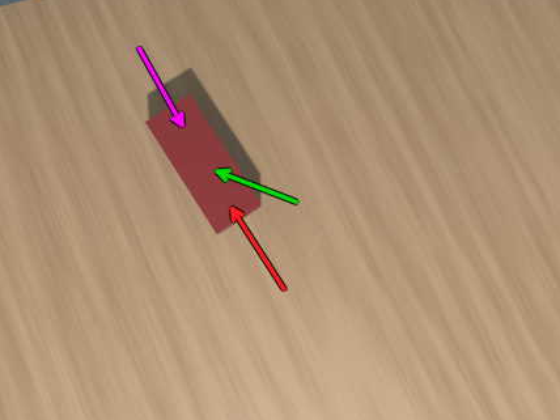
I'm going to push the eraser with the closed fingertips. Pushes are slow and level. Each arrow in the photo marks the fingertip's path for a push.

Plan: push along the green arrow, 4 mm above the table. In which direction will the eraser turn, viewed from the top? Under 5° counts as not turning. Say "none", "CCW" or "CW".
CW
